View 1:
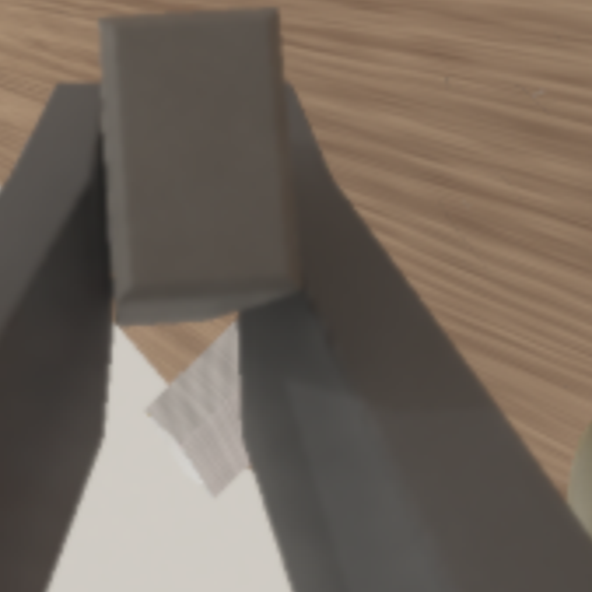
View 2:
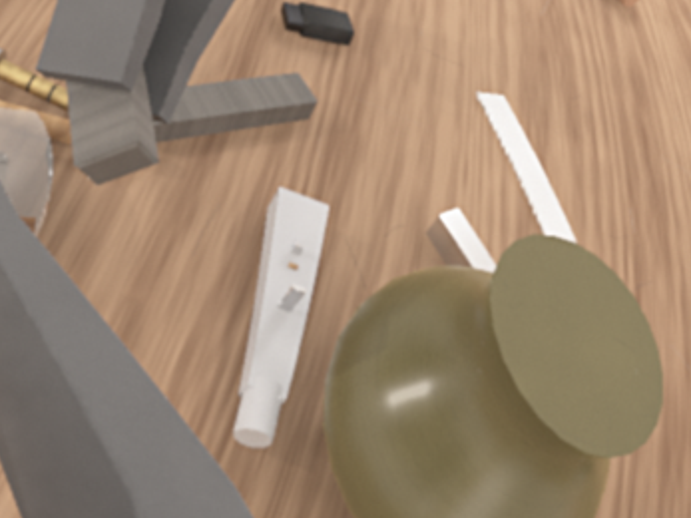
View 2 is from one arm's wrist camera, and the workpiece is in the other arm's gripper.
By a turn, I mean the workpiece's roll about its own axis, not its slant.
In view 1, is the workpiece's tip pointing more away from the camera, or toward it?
Away
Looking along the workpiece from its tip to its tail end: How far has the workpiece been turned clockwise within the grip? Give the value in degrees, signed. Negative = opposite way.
+4
